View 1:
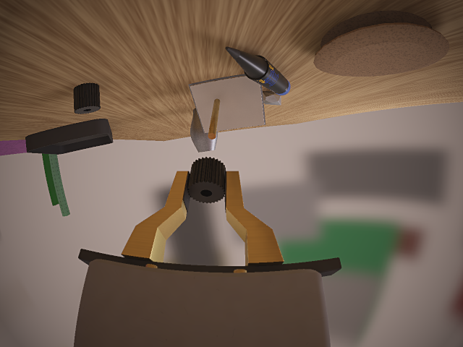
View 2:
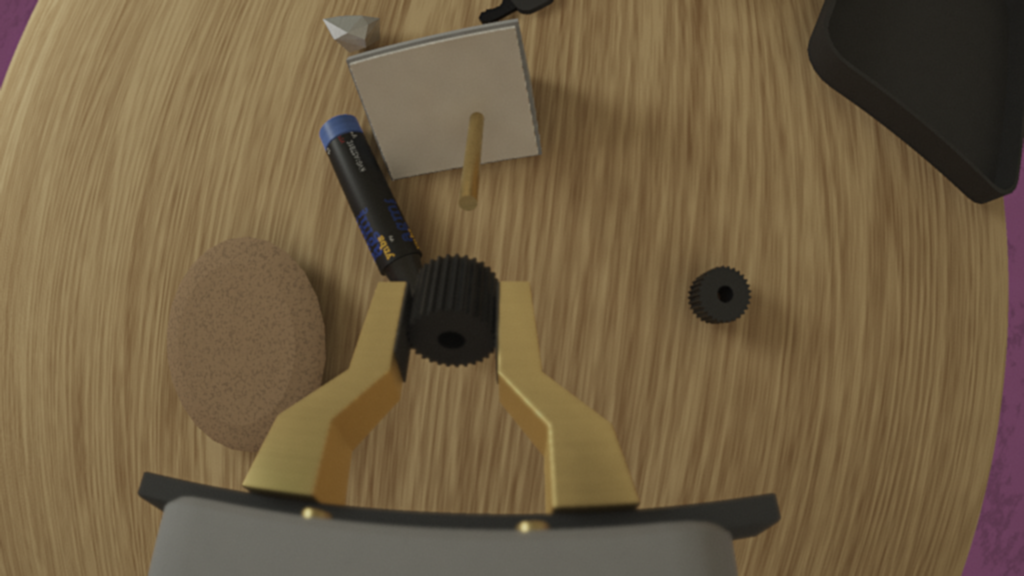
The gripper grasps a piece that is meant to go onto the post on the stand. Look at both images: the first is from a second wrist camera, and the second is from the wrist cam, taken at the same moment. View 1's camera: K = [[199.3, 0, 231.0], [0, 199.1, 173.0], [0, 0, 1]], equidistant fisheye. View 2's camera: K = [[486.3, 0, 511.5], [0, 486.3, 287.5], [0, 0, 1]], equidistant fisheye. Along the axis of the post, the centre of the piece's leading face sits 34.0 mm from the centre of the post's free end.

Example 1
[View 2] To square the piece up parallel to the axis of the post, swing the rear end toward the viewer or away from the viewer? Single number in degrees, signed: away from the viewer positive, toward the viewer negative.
2
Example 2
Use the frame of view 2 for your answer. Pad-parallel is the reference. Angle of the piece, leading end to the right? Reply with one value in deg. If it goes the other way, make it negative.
0
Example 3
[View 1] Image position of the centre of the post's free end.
[211, 136]
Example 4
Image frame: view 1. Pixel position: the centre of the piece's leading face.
[208, 169]
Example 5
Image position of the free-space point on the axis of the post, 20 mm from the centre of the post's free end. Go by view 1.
[209, 154]
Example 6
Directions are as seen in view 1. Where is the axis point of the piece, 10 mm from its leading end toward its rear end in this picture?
[207, 182]
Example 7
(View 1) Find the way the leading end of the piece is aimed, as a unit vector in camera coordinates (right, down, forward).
[0.00, -0.76, 0.65]
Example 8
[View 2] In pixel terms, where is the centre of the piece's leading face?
[457, 285]
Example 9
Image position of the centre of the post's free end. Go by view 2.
[467, 203]
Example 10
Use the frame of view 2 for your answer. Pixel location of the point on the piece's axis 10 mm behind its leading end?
[454, 314]
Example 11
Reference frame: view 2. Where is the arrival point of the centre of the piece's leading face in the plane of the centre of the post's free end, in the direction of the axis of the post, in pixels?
[465, 204]
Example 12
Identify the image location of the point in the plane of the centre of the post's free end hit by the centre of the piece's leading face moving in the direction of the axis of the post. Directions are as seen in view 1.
[212, 135]
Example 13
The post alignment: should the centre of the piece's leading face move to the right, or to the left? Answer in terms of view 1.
Left
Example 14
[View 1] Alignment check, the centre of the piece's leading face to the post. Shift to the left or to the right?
Left
